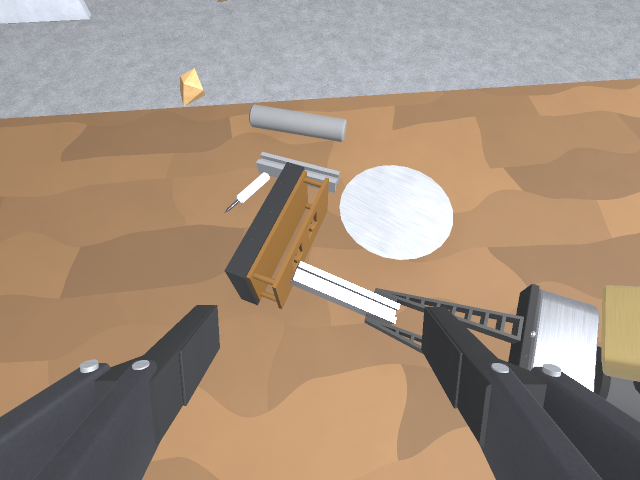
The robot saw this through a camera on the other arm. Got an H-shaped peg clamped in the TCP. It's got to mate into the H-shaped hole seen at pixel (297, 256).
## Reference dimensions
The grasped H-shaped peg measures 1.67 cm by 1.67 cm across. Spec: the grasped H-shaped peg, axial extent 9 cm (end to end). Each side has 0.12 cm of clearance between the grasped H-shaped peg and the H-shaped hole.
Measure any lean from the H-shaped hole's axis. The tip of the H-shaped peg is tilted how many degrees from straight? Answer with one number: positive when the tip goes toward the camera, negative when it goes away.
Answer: +15°
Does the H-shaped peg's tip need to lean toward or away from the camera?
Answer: It needs to lean away from the camera.
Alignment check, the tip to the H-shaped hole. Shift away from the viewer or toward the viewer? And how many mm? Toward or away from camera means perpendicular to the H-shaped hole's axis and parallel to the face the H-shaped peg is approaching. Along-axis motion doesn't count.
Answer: Hard to tell from this view: probably between 2.0 mm away and 19.0 mm away. I'd look again from closer, or from another side.
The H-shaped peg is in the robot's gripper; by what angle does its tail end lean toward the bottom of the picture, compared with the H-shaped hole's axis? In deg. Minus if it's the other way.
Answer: +3
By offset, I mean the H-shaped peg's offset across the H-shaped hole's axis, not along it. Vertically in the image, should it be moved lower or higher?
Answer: Higher
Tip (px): (295, 272)
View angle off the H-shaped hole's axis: 77 degrees
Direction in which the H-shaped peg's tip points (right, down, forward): [-0.91, -0.40, -0.09]
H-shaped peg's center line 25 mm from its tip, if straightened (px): (323, 283)
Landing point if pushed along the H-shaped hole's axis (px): (289, 270)
